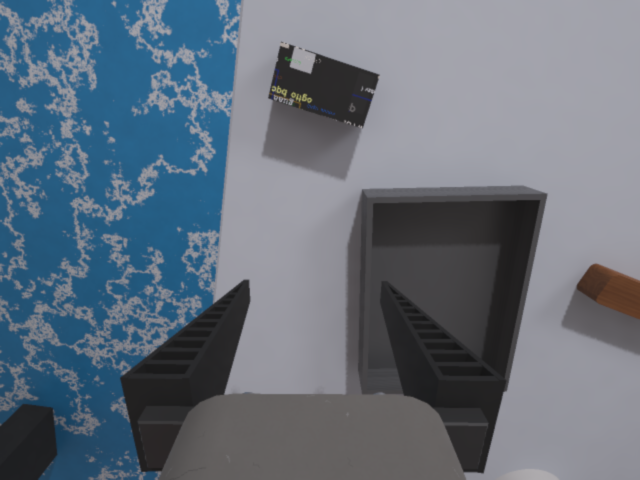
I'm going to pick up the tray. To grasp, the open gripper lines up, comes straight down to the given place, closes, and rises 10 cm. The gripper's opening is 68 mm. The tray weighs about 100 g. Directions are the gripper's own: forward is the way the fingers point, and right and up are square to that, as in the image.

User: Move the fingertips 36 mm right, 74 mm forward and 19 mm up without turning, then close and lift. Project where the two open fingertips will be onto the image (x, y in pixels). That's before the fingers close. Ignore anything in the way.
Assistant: (318, 217) and (415, 218)

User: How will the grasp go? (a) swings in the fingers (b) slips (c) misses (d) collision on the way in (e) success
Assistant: e
